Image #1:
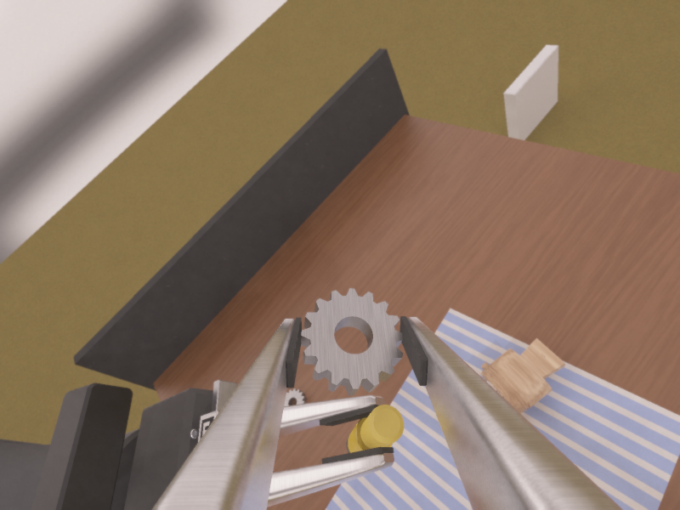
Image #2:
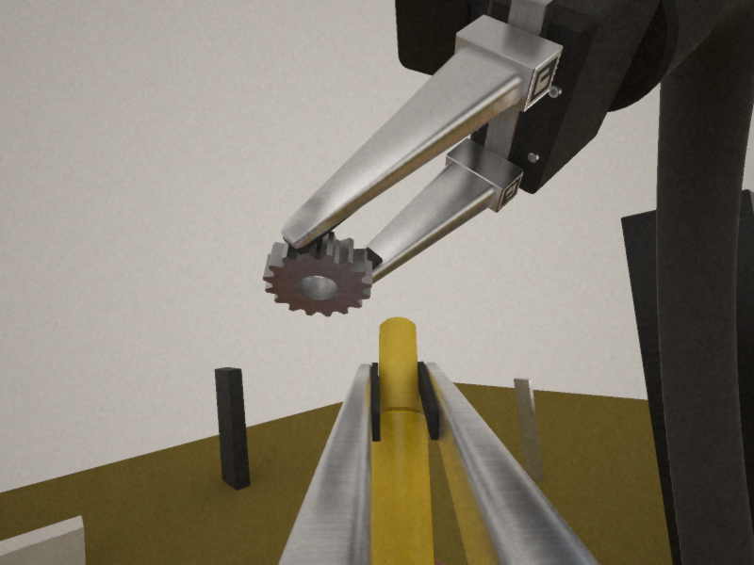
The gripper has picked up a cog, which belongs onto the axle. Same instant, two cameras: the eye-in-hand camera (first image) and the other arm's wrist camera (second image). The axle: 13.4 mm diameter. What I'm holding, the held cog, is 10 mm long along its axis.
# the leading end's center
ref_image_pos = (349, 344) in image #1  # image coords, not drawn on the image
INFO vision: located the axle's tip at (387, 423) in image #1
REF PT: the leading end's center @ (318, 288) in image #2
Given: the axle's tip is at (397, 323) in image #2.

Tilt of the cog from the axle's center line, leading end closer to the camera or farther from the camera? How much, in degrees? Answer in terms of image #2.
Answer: 5 degrees closer
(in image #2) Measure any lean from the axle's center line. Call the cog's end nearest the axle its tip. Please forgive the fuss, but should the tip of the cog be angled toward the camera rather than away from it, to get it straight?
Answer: No
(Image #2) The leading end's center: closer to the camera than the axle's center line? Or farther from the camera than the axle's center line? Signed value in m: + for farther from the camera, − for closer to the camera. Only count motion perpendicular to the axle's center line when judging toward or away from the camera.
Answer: -0.0095
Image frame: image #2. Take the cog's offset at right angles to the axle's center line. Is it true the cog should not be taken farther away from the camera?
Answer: No
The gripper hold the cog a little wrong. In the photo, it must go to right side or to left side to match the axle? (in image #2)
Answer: Right side
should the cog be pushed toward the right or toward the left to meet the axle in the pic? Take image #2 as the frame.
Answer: toward the right
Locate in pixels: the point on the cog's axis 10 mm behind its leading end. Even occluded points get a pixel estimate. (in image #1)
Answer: (353, 335)
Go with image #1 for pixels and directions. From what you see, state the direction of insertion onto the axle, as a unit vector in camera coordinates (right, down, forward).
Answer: [-0.05, 0.53, 0.85]
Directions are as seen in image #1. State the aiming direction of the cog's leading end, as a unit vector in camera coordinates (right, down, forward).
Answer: [-0.13, 0.54, 0.83]
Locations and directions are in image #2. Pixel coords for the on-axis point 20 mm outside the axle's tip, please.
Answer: (396, 277)
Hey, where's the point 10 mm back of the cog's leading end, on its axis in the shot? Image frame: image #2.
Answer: (320, 266)
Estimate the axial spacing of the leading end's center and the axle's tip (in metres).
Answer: 0.0077
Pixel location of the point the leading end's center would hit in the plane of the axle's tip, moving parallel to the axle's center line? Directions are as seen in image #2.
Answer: (316, 307)
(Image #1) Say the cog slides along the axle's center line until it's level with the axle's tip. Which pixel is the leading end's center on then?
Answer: (348, 350)
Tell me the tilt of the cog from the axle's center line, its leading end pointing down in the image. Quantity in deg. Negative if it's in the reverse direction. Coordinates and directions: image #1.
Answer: 1
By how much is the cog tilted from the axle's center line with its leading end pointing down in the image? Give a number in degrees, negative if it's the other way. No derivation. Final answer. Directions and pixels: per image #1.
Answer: 1
